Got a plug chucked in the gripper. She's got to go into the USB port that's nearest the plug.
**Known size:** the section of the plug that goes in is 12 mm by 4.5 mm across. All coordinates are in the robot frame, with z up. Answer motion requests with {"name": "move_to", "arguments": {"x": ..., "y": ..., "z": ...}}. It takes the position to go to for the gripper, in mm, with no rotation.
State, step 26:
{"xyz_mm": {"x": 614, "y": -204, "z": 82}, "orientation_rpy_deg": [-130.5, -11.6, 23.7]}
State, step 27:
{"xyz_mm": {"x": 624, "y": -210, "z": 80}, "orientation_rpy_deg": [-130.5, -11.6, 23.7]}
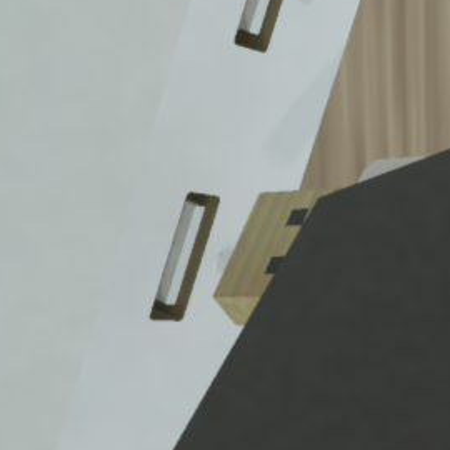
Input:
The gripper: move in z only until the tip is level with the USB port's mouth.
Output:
{"name": "move_to", "arguments": {"x": 624, "y": -210, "z": 73}}
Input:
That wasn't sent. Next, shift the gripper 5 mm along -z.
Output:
{"name": "move_to", "arguments": {"x": 624, "y": -210, "z": 75}}
